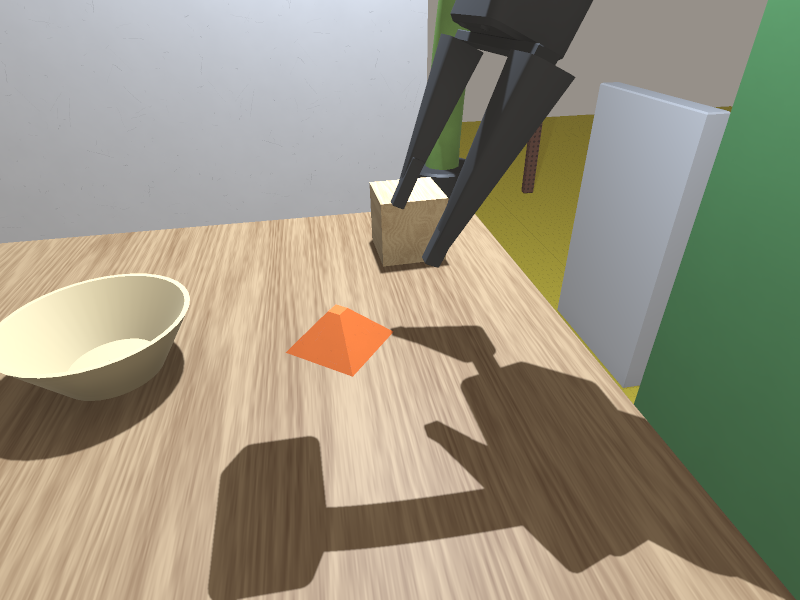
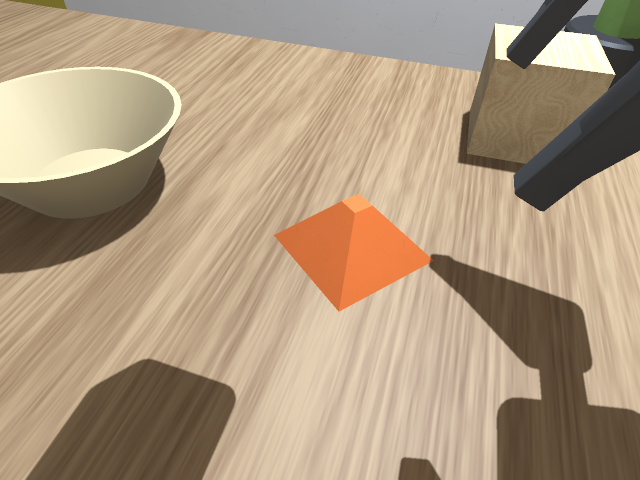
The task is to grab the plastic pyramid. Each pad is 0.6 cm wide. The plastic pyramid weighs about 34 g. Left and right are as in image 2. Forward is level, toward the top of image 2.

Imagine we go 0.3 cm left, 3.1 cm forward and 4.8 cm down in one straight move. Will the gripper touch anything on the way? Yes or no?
No
